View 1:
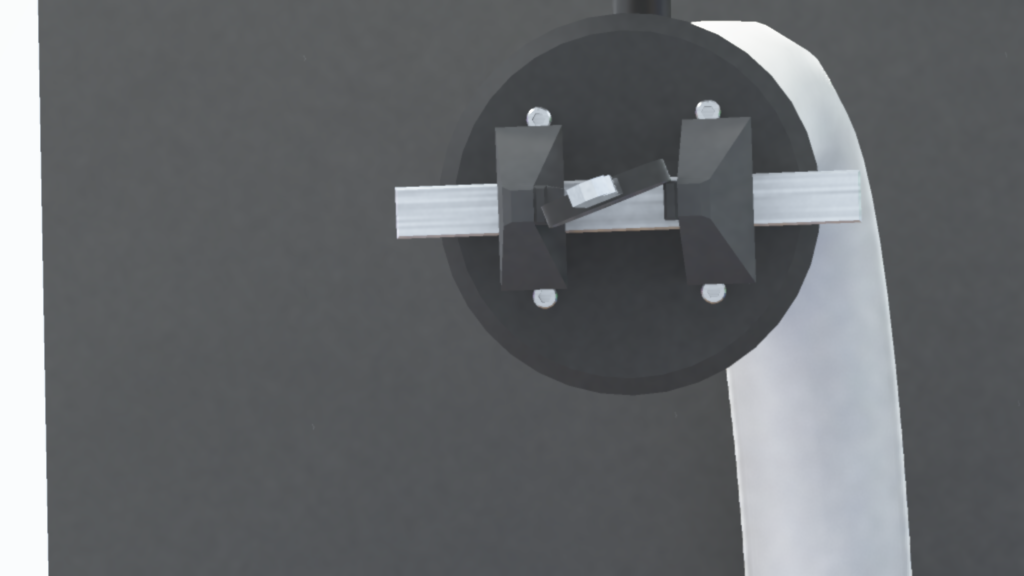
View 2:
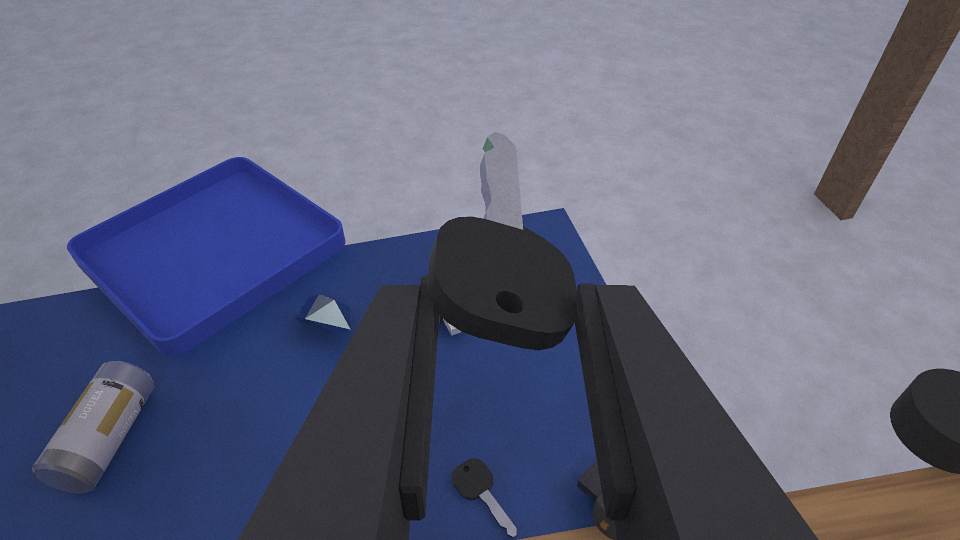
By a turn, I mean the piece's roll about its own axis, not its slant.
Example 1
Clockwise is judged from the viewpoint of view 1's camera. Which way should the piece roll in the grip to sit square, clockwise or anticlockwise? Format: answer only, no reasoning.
clockwise
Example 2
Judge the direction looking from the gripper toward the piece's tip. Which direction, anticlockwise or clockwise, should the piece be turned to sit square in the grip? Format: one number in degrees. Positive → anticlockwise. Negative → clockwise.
20
